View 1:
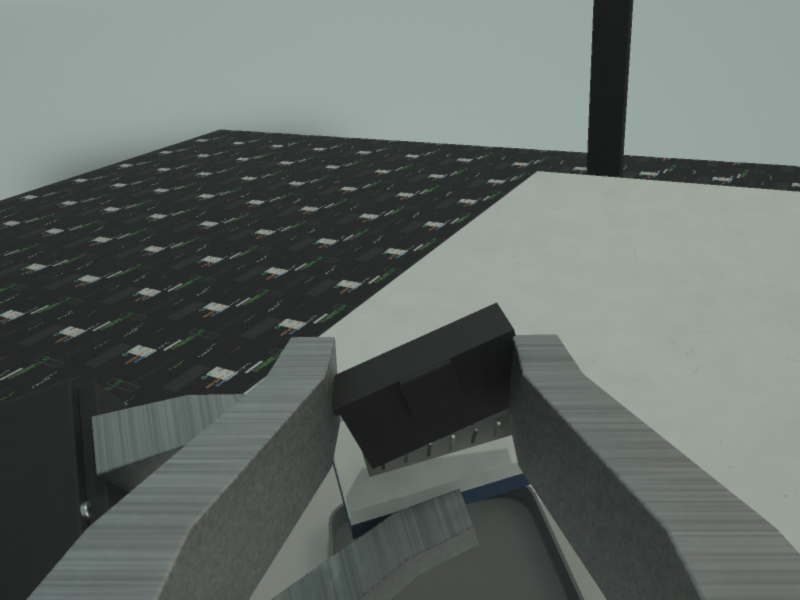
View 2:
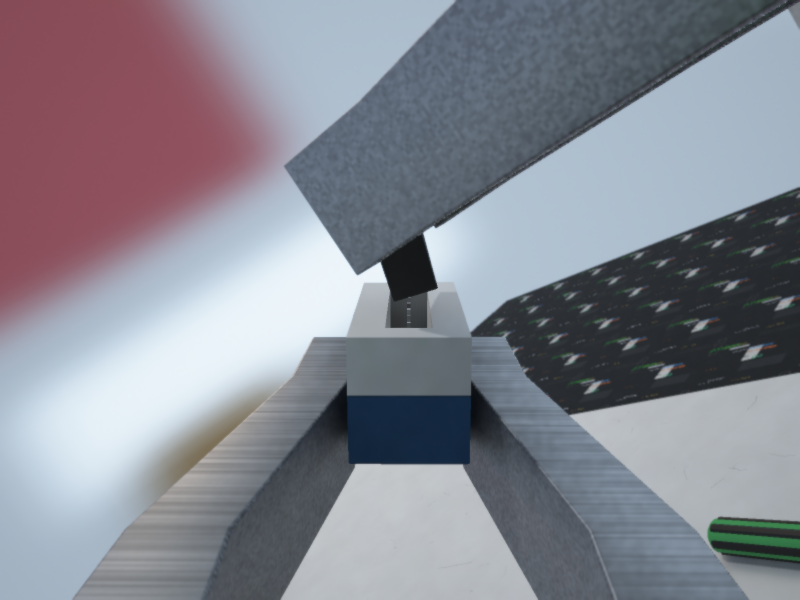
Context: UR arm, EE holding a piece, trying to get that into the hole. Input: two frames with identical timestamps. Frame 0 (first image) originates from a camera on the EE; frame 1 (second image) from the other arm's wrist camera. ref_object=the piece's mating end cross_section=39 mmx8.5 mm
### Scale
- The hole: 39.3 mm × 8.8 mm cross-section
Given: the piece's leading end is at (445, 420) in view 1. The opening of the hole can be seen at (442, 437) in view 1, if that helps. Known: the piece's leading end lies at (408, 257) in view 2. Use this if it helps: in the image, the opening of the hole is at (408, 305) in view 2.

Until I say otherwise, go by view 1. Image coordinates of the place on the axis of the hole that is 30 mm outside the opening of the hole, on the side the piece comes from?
(452, 382)
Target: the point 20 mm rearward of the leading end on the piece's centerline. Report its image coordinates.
(422, 367)
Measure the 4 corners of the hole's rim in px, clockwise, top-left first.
(359, 443), (510, 400), (523, 431), (369, 477)
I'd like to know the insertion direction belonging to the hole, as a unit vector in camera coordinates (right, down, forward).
[-0.02, 0.54, 0.84]
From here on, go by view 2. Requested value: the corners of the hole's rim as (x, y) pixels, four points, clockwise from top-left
(390, 287), (427, 287), (432, 328), (385, 328)
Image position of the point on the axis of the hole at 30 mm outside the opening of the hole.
(408, 160)
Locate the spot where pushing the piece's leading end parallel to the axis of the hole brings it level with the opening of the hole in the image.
(408, 305)
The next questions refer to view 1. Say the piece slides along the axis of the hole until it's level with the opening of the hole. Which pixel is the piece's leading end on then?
(442, 437)
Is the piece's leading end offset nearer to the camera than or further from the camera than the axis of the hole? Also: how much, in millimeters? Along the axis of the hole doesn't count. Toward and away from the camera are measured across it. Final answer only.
0 mm
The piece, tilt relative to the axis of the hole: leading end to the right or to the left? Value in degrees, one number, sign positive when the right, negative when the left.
+20
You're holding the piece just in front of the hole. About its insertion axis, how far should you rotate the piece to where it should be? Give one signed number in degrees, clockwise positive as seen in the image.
+2°
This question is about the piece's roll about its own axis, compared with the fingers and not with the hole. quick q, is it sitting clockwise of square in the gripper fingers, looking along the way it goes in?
no
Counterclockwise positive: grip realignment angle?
-19°
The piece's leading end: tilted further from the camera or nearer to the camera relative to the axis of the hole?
Nearer
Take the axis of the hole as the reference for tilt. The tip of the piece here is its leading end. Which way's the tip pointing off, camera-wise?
Toward the camera.
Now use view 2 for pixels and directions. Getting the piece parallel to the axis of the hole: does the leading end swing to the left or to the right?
Left
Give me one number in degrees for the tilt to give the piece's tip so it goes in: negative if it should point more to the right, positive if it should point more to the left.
+17°
